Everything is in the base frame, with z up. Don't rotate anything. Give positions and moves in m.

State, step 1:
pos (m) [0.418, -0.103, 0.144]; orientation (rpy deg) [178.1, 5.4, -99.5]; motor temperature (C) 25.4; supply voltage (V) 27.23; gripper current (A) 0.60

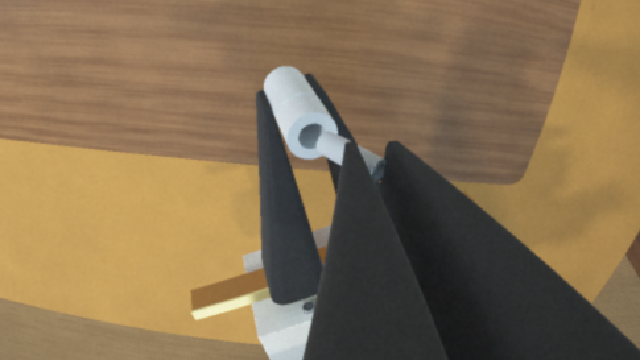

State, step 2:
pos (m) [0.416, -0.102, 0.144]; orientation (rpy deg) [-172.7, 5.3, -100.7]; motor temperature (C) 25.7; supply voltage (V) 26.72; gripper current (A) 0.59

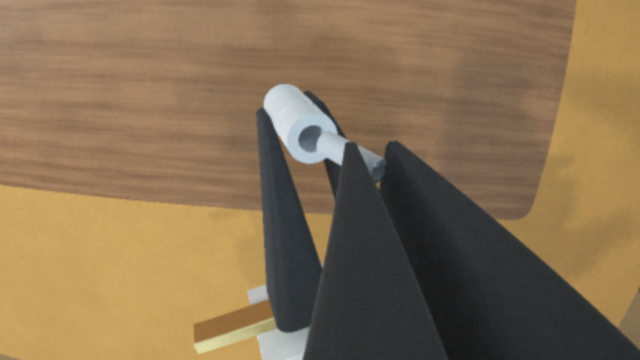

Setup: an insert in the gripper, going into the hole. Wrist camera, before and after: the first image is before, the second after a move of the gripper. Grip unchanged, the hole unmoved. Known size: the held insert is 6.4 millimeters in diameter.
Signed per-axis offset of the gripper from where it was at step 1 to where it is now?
[-0.002, 0.001, 0.000]
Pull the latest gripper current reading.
0.59 A
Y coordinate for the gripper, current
-0.102 m
